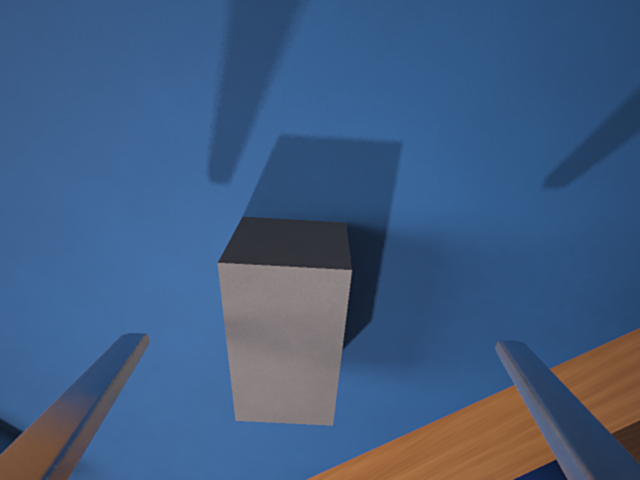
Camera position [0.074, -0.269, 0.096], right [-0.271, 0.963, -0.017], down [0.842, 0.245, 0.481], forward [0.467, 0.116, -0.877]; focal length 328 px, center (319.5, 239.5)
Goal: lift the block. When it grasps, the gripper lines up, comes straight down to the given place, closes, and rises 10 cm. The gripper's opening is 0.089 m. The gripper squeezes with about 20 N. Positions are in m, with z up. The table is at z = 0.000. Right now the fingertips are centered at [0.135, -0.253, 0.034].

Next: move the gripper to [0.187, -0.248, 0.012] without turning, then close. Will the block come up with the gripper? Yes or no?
No
